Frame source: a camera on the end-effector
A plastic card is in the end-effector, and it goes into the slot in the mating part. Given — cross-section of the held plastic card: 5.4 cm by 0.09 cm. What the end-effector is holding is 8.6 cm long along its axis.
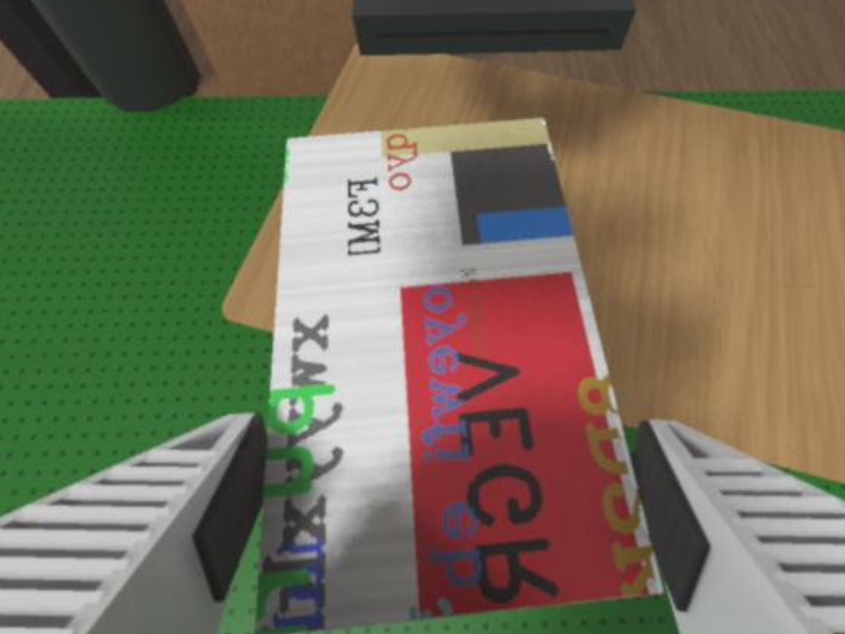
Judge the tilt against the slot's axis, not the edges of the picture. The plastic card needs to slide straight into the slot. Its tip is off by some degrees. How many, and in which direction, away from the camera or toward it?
4 degrees, away from the camera.

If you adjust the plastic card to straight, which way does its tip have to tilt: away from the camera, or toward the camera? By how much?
Toward the camera, 4 degrees

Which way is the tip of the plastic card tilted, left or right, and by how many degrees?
Left, 5 degrees

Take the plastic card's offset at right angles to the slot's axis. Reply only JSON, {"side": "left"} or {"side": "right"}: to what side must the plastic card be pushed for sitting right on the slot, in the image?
{"side": "right"}

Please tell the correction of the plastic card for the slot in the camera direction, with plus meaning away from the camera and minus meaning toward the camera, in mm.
+2.1 mm

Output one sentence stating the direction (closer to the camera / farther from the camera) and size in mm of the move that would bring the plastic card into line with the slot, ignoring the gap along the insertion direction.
Move it 2.1 mm farther from the camera.

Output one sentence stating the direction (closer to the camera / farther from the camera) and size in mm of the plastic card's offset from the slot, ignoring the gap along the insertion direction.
The plastic card is 2.1 mm closer to the camera.
